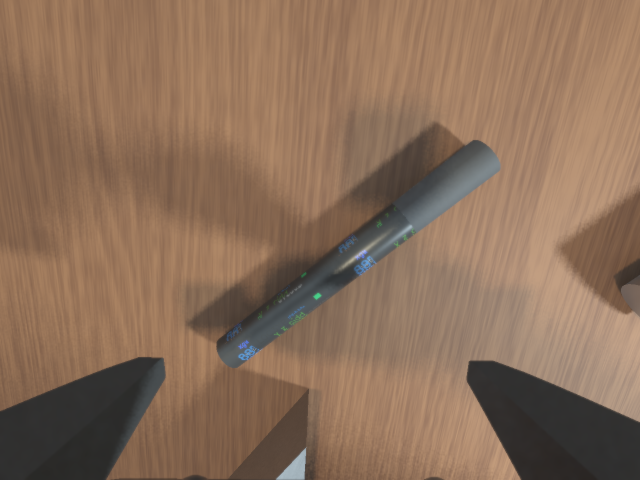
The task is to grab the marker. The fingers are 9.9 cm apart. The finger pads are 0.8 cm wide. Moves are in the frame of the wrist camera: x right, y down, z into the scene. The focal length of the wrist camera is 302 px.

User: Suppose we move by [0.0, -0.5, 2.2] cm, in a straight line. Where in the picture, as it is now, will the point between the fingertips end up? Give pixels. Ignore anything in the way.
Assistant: [317, 332]

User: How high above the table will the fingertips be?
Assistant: 2.5 cm

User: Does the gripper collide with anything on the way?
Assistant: No.

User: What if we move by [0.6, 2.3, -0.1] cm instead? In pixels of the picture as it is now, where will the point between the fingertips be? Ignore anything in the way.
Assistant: [333, 440]
